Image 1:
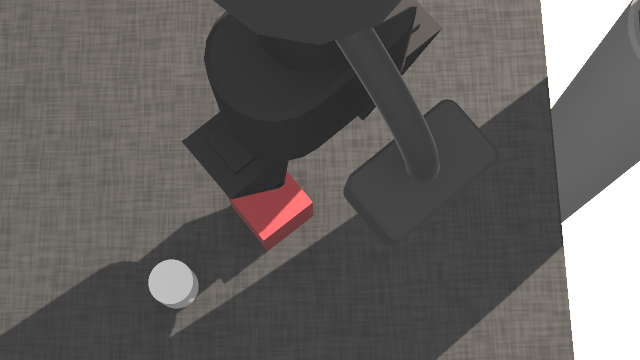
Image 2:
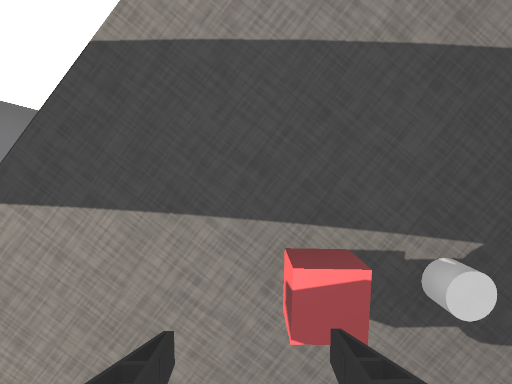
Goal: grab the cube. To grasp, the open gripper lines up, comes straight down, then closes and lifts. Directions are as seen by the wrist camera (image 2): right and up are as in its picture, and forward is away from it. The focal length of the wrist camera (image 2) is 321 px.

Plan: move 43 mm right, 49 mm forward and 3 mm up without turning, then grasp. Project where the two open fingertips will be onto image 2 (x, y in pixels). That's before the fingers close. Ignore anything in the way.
(279, 296) and (390, 295)

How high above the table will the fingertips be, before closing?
23 mm

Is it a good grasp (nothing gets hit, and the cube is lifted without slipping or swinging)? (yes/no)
yes

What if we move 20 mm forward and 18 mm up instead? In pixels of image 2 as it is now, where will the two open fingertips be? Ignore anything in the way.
(186, 285) and (319, 283)

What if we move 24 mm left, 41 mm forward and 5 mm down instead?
(147, 317) and (263, 316)

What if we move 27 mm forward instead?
(189, 319) and (316, 317)
